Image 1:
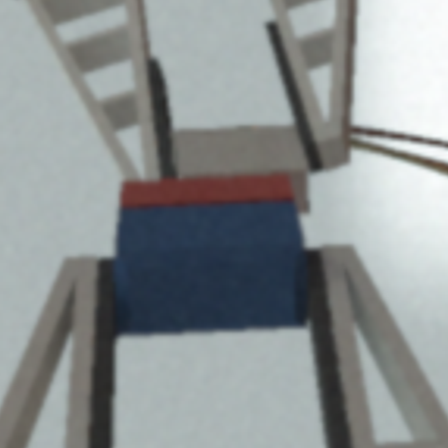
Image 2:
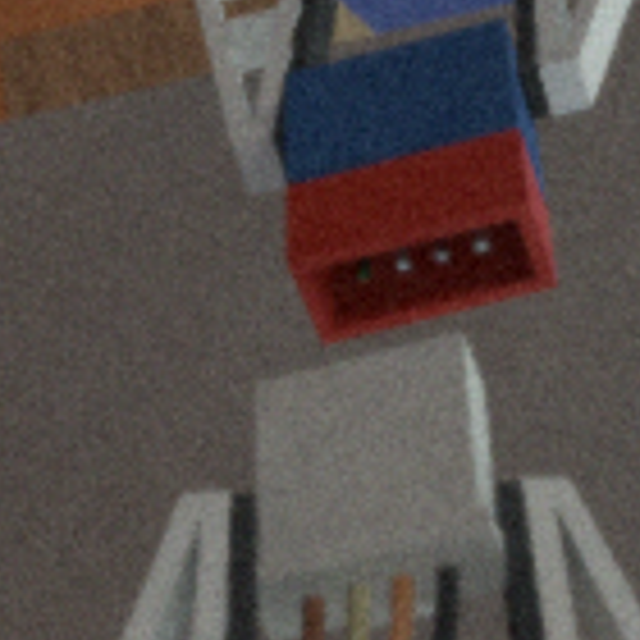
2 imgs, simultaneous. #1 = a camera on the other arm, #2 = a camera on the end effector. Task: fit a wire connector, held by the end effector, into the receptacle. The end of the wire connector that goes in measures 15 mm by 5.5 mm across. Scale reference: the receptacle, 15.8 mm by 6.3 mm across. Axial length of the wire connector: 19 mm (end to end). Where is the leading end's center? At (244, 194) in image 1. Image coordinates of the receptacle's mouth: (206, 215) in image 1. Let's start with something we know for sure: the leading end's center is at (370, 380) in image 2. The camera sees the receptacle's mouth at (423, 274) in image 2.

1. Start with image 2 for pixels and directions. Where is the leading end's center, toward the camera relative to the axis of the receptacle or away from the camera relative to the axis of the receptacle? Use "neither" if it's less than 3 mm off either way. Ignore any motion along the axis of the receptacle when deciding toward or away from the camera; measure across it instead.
neither
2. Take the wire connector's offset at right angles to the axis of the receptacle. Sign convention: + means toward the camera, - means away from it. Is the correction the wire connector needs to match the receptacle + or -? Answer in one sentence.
The correction is +.
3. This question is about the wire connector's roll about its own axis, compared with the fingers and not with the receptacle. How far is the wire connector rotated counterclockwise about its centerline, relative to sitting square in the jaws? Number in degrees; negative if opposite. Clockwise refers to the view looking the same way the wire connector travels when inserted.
16
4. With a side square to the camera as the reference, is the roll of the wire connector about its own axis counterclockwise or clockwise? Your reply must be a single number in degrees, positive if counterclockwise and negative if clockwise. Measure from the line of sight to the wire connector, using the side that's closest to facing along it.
15
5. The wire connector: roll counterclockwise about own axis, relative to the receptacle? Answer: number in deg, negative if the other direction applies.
0
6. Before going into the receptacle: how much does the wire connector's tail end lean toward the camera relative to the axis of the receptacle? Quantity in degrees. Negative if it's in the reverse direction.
0
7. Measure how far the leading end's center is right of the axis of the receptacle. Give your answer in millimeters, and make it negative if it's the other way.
-4
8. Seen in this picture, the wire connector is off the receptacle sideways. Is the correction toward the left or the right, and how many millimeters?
Toward the right, 4 mm
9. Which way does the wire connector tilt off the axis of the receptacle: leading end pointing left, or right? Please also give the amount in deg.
0°
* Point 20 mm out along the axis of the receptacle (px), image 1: (202, 164)
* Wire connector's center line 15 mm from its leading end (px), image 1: (238, 158)
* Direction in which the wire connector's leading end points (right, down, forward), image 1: [0.09, 0.21, -0.97]
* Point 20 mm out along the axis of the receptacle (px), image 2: (438, 474)
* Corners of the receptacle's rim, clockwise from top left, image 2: (307, 270), (516, 218), (537, 279), (333, 330)
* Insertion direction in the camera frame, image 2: [-0.08, -0.64, 0.77]
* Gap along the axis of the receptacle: 9 mm
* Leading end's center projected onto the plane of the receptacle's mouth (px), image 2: (366, 295)
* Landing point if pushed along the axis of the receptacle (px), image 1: (248, 219)
